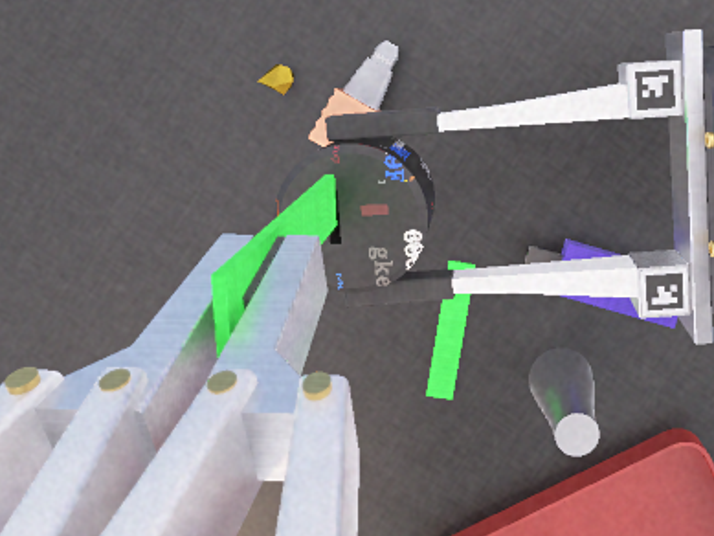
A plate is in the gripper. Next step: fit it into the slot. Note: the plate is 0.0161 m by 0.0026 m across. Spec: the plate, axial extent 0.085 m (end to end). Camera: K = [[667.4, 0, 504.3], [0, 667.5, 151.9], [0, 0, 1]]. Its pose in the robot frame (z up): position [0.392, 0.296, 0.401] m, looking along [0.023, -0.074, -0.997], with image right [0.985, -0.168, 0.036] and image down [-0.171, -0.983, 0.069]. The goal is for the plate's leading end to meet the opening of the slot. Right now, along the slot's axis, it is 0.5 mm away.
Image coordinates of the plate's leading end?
x=331, y=199
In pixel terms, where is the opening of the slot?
x=333, y=217
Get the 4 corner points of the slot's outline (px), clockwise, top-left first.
x=325, y=190, x=337, y=190, x=341, y=243, x=330, y=244
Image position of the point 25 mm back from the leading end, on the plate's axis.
x=309, y=223
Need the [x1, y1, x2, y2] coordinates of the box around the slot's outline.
[325, 190, 341, 244]
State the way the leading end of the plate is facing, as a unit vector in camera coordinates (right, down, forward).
[-0.02, -0.18, 0.98]
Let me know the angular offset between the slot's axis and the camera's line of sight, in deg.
18
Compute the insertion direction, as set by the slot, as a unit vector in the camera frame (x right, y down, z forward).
[-0.04, -0.14, 0.99]
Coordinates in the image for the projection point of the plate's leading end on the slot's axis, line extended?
x=333, y=217
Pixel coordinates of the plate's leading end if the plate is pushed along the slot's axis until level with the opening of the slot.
x=331, y=199
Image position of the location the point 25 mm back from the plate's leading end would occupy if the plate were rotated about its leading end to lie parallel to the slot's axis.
x=311, y=219
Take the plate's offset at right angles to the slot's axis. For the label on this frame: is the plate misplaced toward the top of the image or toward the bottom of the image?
Top
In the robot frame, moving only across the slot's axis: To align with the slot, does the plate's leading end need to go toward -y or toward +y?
-y
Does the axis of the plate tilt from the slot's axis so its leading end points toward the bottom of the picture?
No
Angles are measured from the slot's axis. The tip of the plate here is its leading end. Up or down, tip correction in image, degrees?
Down 3°
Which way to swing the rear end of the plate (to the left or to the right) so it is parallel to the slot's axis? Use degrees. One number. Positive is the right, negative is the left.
1
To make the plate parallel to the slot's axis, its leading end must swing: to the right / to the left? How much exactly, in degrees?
1° left
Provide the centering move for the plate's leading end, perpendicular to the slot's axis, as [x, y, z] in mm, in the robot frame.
[-0.5, -5.6, -0.4]
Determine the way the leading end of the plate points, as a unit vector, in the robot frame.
[0.04, 0.11, -0.99]
